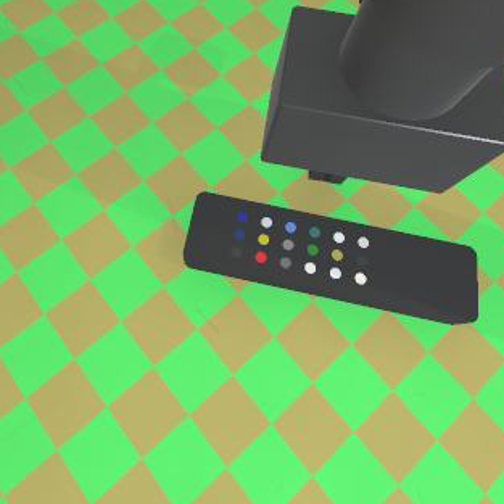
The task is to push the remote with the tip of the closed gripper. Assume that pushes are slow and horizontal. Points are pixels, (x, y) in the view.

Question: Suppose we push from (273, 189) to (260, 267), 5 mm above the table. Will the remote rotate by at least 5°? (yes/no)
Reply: yes
